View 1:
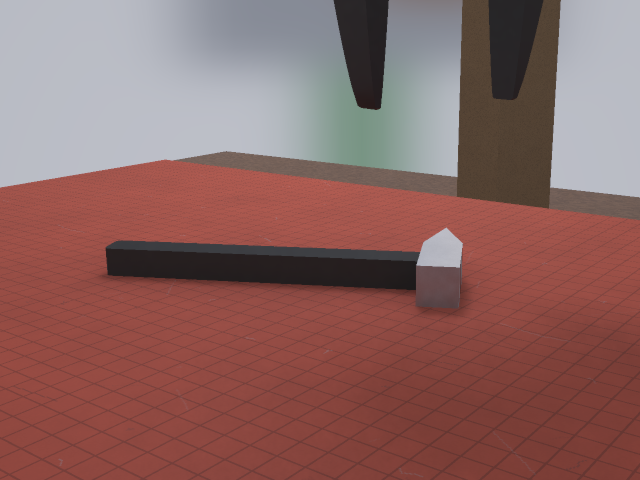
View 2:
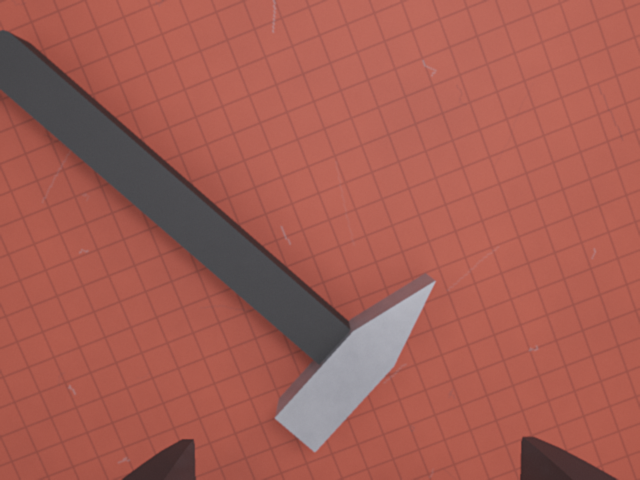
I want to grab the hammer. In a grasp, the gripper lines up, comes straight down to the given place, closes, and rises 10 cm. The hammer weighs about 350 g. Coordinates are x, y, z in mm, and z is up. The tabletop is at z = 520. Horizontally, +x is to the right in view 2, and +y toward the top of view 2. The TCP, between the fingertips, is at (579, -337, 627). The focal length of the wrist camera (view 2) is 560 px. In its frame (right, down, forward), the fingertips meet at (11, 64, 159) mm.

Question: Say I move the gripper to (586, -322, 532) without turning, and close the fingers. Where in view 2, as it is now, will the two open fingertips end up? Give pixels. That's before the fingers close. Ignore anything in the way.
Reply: (256, 331) and (460, 330)

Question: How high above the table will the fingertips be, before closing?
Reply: 12 mm

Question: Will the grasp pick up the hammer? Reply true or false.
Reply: false

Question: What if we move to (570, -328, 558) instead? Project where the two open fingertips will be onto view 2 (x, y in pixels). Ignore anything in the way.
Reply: (208, 363) and (436, 361)
